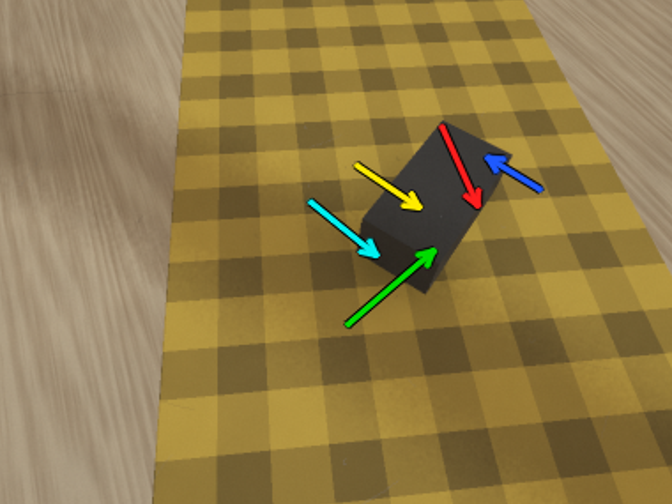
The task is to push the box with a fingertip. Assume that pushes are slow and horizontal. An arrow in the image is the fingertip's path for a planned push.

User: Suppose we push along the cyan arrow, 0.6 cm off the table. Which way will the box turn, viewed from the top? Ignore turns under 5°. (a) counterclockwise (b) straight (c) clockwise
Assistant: a
